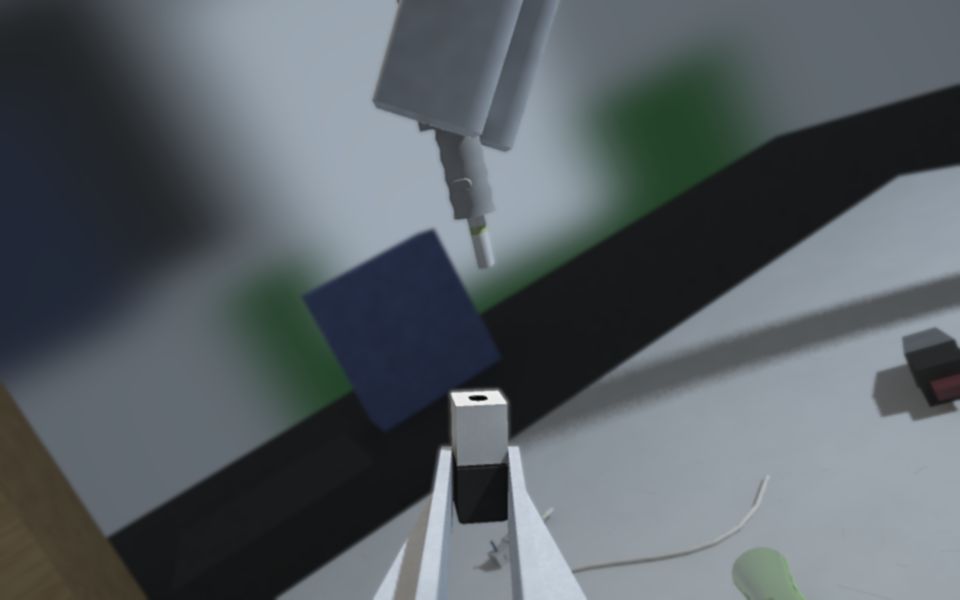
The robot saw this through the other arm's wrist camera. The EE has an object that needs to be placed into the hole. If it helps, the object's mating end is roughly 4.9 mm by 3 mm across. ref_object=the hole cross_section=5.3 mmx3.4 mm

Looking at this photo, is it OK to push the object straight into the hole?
Not yet. Tilt the object's back end 12° to the right and 9° away from the viewer, pivoting on its tip. Twist it 24° anticlockwise, as seen from its back end. Move the object 2 mm to the left and 4 mm toward the viewer. Then push it straight in.
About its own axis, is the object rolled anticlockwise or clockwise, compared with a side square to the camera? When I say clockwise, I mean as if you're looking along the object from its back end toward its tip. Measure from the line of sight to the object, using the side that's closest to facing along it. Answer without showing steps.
Clockwise
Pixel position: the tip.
(486, 266)
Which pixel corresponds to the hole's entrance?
(478, 398)
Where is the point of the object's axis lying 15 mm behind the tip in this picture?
(470, 193)
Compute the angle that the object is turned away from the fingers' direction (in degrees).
30
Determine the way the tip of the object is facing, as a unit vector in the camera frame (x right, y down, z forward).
[0.22, 0.95, 0.24]
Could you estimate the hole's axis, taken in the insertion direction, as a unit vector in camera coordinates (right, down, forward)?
[0.02, 1.00, 0.09]
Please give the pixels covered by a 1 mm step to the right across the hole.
4.9
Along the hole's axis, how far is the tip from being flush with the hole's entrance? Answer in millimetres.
26 mm
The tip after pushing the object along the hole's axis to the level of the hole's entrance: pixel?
(488, 393)
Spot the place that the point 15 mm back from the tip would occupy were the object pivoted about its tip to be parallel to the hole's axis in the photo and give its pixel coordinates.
(485, 191)
